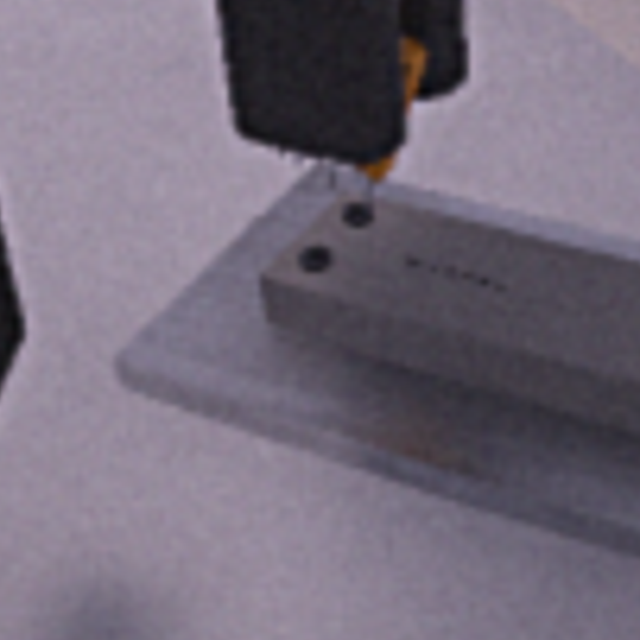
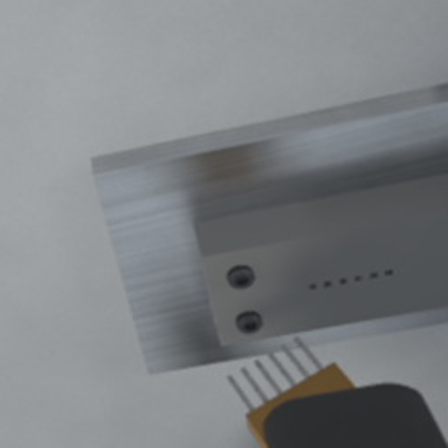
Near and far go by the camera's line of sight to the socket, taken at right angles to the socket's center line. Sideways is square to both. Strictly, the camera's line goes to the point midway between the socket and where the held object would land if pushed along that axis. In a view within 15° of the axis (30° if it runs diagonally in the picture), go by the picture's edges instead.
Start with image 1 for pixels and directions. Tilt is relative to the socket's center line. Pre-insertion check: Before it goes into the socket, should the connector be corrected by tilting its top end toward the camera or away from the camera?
Its top end should be tilted 17.5° away from the camera.

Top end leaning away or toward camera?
toward

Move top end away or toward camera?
away

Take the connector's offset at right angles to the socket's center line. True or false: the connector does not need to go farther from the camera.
True

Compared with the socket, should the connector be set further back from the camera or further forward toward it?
Further forward

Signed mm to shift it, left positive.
-16 mm

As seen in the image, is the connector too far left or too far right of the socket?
Too far left

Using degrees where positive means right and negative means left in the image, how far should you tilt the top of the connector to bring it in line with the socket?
-13.4°
